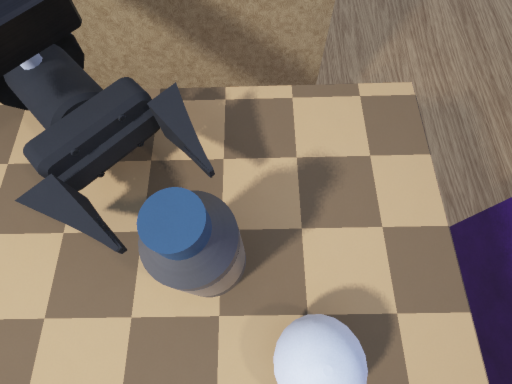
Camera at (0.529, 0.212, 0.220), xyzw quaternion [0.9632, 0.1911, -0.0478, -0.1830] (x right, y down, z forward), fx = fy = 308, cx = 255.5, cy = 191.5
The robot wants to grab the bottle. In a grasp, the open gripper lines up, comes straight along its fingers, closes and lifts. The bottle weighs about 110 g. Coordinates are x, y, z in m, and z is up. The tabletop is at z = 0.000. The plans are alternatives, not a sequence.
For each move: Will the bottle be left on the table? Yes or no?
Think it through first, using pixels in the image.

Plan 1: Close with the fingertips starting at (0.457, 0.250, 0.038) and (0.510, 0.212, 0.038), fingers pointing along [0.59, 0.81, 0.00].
Open fingertips: (179, 207) and (230, 301)
Their height above the table: 0.038 m
Way in: clear.
The fingers overlap it by 0.026 m from their tips.
Width at the pads: 0.049 m
Once gripped, the pads press on it head-on.
Weight: about 110 g
Center of mass: (199, 248)
The pads can hold that.
Answer: No

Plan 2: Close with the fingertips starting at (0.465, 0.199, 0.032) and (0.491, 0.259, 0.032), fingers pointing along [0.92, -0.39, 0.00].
Open fingertips: (153, 291) and (234, 216)
Their height above the table: 0.032 m
Way in: clear.
The fingers overlap it by 0.022 m from their tips.
Width at the pads: 0.048 m
Once gripped, the pads press on it about 5° from head-on.
Weight: about 110 g
Center of mass: (199, 248)
The pads can hold that.
Answer: No

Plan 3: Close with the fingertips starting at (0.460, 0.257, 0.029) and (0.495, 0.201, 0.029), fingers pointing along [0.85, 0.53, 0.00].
Open fingertips: (191, 204) and (200, 308)
Their height above the table: 0.029 m
Way in: clear.
The fingers overlap it by 0.020 m from their tips.
Width at the pads: 0.047 m
Once gripped, the pads press on it about 10° from head-on.
Weight: about 110 g
Center of mass: (199, 248)
The pads can hold that.
Answer: No

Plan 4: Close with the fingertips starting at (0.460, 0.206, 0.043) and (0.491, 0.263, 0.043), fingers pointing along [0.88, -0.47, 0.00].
Open fingertips: (145, 275) and (237, 205)
Their height above the table: 0.043 m
Way in: clear.
The fingers overlap it by 0.018 m from their tips.
Width at the pads: 0.047 m
Once gripped, the pads press on it about 15° from head-on.
Weight: about 110 g
Center of mass: (199, 248)
The pads can hold that.
Answer: No

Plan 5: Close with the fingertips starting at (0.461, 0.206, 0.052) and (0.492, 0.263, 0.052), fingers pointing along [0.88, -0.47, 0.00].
Open fingertips: (139, 273) and (236, 200)
Their height above the table: 0.052 m
Way in: clear.
The fingers overlap it by 0.018 m from their tips.
Width at the pads: 0.047 m
Once gripped, the pads press on it about 15° from head-on.
Weight: about 110 g
Center of mass: (199, 248)
The pads can hold that.
Answer: No

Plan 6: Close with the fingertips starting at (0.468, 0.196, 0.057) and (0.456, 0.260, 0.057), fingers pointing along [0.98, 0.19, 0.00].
Open fingertips: (138, 297) and (176, 181)
Their height above the table: 0.057 m
Way in: clear.
The fingers overlap it by 0.005 m from their tips.
They meet a corner or a slope.
That's too steep for friction to hold.
Answer: Yes
